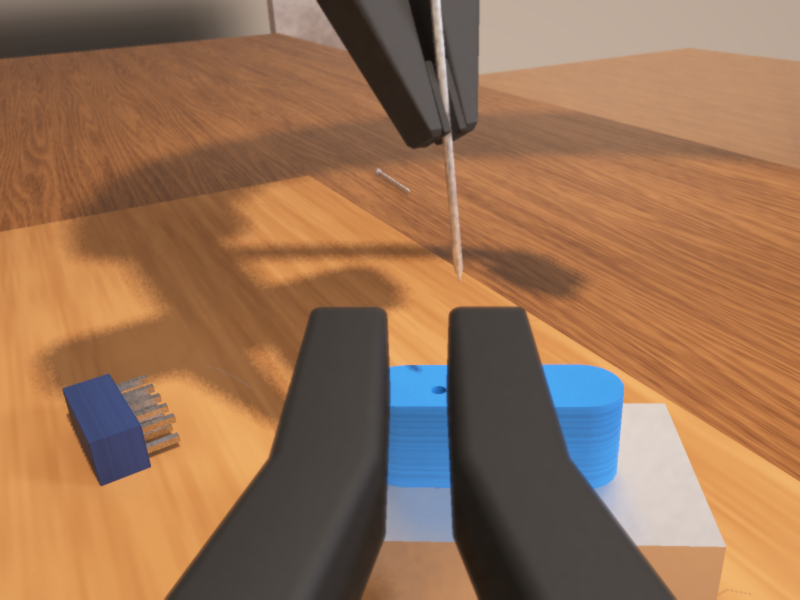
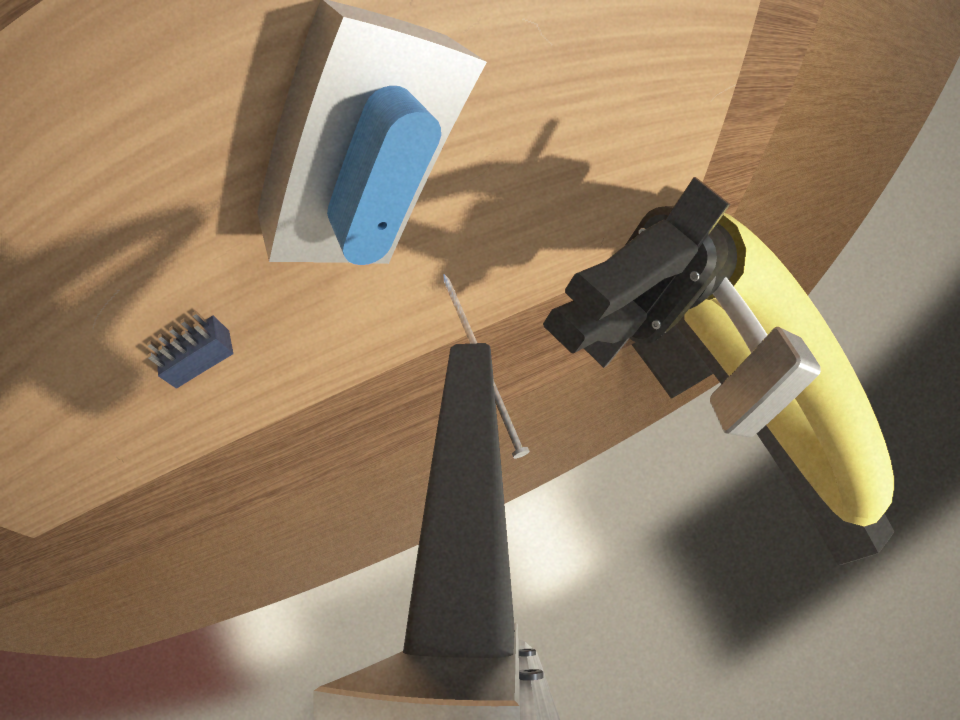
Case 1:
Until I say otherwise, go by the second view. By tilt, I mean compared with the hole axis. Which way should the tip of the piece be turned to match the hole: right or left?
Left
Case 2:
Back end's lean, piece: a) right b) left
b
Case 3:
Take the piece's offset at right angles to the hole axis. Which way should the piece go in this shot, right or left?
It should go left.
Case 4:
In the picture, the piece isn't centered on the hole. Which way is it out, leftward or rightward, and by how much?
Rightward, 9.2 mm
